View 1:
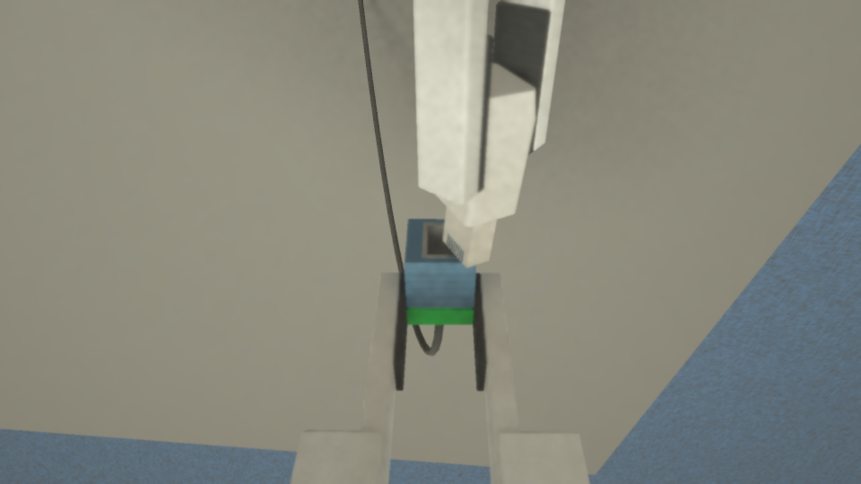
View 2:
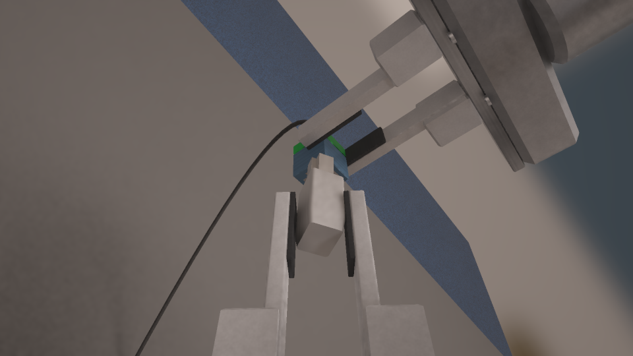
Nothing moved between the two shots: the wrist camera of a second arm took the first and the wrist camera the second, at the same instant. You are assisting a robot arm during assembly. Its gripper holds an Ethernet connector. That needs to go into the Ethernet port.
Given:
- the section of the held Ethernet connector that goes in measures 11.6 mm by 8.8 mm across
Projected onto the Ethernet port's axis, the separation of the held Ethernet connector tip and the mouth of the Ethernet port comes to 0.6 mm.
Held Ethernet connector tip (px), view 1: (465, 251)
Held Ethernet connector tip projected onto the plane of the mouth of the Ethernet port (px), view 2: (321, 164)
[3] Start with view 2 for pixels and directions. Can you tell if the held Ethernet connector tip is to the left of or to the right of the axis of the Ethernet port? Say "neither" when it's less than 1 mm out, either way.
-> neither
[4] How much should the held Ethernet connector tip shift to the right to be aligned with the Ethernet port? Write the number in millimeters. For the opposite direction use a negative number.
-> -0.5
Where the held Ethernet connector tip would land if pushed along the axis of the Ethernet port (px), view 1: (465, 252)
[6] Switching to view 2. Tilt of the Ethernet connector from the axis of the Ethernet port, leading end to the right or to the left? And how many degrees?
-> Right, 3 degrees
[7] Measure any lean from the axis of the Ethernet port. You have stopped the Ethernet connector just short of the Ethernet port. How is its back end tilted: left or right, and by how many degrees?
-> Left, 3°
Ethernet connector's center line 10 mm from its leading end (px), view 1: (470, 219)
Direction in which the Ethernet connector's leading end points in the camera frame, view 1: [-0.07, 0.77, 0.64]
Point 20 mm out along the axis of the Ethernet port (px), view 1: (440, 174)
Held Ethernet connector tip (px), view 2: (321, 164)
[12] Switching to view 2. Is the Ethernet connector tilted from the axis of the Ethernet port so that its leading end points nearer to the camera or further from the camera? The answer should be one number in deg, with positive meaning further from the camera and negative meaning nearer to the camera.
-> +3
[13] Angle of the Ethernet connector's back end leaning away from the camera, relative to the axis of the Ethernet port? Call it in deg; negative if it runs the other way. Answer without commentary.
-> -3
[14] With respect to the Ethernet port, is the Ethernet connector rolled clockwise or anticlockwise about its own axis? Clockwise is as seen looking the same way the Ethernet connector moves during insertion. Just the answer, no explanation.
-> Anticlockwise
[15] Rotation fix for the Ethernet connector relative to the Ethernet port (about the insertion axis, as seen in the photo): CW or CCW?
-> CW
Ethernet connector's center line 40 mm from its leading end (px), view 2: (319, 230)
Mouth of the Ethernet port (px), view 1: (440, 239)
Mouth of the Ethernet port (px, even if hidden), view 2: (321, 177)
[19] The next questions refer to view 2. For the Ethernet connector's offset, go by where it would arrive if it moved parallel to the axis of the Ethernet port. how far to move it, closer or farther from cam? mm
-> farther, 8.1 mm
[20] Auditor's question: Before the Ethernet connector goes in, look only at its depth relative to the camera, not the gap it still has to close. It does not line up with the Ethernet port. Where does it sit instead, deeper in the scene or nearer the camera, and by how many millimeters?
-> Nearer the camera, 8.1 mm
